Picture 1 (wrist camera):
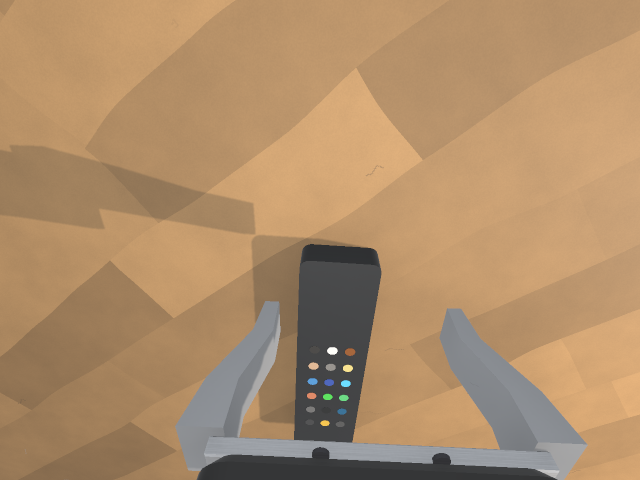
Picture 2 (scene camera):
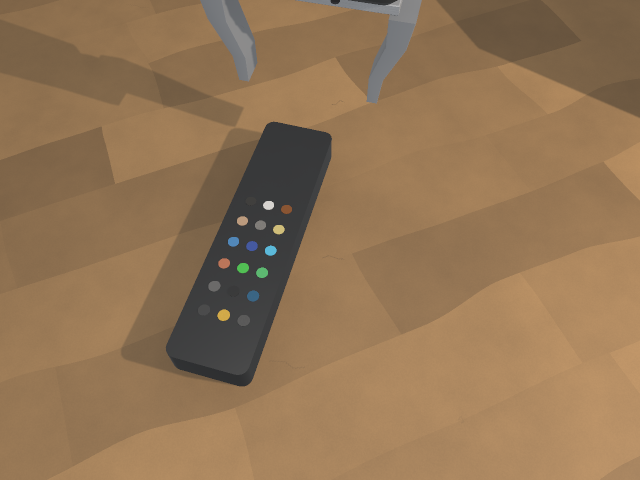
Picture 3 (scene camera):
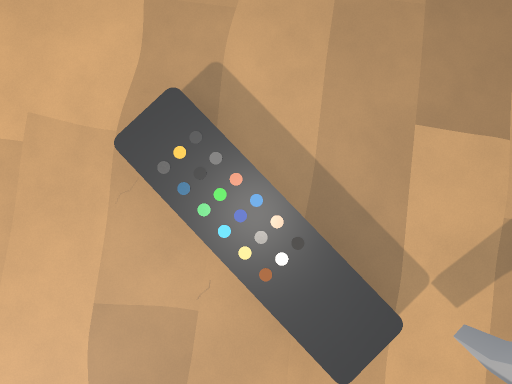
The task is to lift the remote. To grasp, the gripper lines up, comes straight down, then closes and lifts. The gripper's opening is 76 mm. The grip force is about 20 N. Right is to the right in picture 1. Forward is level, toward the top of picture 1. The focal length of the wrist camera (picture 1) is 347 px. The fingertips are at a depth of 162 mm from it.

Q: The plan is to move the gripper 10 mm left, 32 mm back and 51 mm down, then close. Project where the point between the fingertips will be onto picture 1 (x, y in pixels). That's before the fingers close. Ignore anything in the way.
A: (336, 303)

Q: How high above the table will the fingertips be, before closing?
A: 13 mm

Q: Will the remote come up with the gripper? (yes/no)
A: yes

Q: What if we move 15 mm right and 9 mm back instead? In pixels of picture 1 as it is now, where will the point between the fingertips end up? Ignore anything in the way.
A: (392, 335)

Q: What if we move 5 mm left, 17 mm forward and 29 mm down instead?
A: (349, 255)

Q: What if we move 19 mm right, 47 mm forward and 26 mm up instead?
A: (430, 269)

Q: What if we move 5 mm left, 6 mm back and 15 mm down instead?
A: (348, 308)

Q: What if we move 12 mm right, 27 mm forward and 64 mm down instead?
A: (377, 210)

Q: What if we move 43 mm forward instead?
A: (367, 240)

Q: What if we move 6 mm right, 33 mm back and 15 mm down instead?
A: (367, 348)
